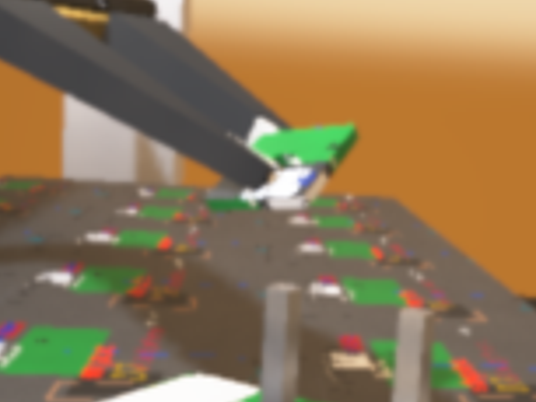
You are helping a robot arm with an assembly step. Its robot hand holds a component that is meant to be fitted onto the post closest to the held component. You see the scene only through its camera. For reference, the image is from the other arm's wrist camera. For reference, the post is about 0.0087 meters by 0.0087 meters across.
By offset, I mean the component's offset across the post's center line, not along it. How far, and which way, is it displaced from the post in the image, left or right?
1.8 mm left
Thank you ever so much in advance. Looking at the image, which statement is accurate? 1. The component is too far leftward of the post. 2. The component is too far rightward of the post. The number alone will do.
1
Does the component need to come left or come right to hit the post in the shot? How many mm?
Right, 1.8 mm
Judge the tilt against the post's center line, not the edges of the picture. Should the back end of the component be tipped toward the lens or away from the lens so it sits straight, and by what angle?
Away from the lens, 24°
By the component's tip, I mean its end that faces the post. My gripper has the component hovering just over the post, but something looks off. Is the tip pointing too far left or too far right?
Too far right.
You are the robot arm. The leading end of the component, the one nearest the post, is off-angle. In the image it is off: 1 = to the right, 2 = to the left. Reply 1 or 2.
1
